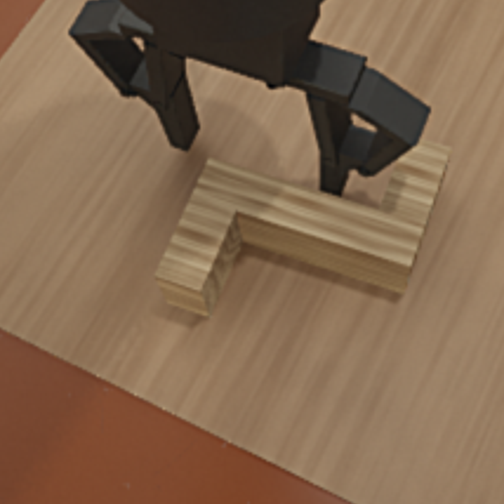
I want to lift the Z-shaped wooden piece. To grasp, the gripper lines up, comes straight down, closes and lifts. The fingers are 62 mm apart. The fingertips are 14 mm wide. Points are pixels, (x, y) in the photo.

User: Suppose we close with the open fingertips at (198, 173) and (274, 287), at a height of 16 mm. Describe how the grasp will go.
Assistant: It's held firmly, and lifts cleanly.
